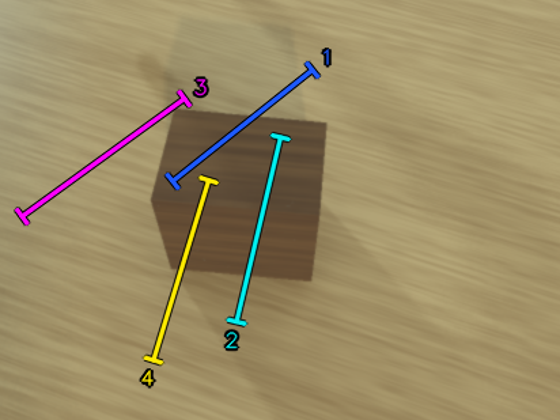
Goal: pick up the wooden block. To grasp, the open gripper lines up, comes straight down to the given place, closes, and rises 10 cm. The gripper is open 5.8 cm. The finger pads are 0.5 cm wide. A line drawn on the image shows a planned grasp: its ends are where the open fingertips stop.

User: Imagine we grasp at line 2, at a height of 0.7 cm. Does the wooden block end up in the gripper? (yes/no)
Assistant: yes
